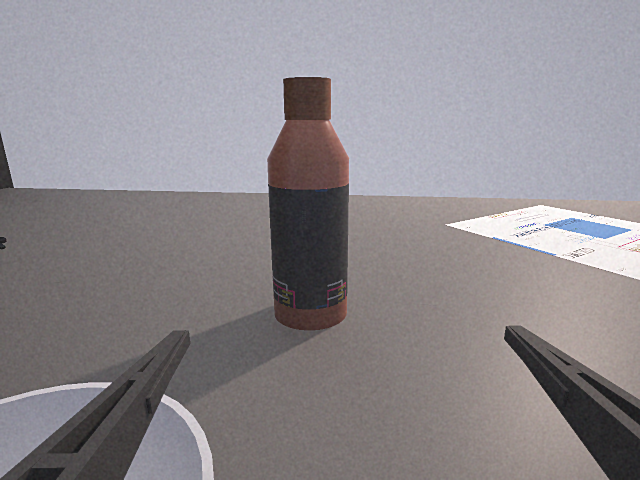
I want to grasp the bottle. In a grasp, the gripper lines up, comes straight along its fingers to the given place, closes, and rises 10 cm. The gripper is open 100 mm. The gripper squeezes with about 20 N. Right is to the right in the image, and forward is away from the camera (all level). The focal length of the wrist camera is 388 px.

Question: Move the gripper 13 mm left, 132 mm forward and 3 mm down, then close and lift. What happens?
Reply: It's held firmly, and lifts cleanly.

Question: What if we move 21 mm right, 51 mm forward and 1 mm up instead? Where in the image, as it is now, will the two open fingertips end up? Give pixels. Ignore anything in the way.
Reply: [274, 271] and [500, 269]

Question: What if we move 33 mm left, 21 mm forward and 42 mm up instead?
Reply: [96, 192] and [395, 189]

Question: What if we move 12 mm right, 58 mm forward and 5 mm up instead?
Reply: [255, 258] and [474, 255]

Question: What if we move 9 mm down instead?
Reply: [193, 361] and [500, 357]
